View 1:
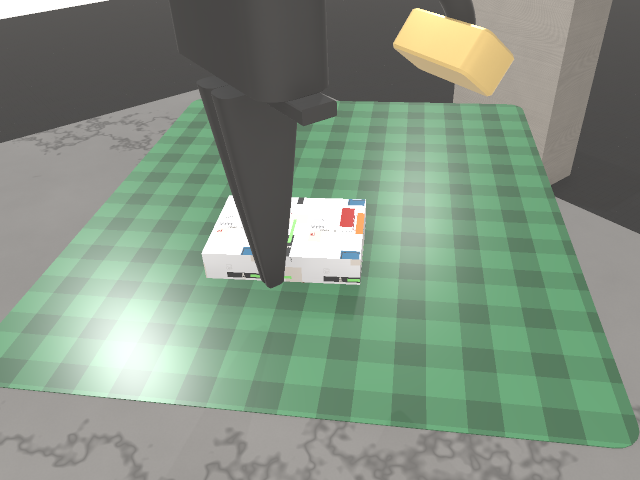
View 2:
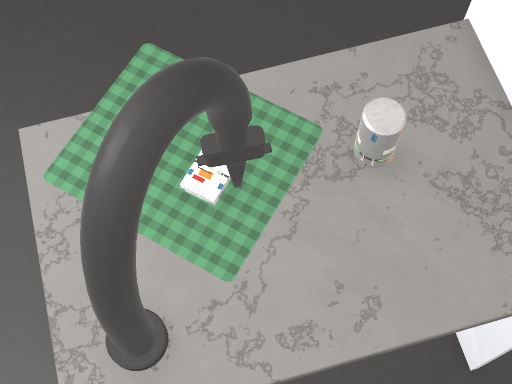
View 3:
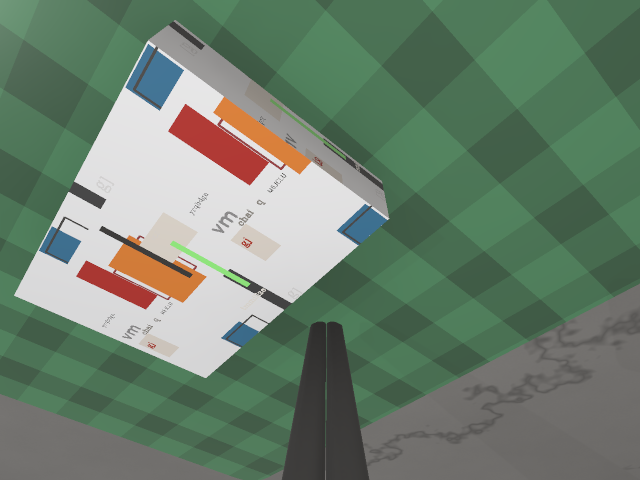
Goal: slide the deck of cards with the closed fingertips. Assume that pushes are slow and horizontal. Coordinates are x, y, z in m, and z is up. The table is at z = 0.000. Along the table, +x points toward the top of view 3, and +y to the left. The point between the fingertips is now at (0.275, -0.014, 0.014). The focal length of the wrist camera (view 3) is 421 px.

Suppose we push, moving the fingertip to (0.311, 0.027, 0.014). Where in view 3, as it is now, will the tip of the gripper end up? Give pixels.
(175, 240)

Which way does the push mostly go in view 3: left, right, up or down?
left

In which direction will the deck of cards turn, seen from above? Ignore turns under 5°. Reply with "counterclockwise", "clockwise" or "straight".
straight
